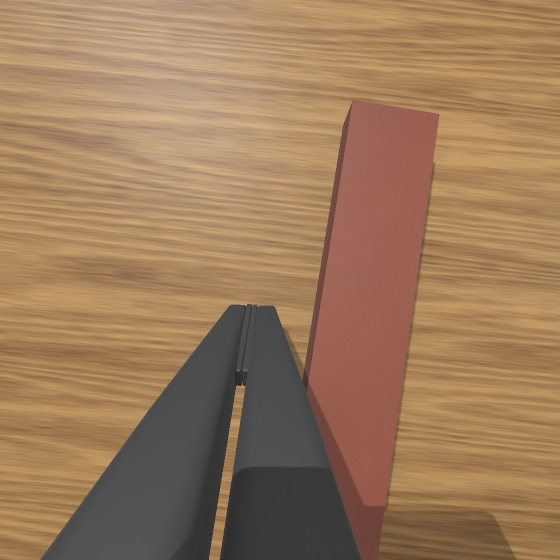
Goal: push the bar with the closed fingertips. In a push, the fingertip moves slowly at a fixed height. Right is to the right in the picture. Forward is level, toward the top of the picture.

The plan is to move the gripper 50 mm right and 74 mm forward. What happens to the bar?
It slides, and turns clockwise by about 10° (seen from above).
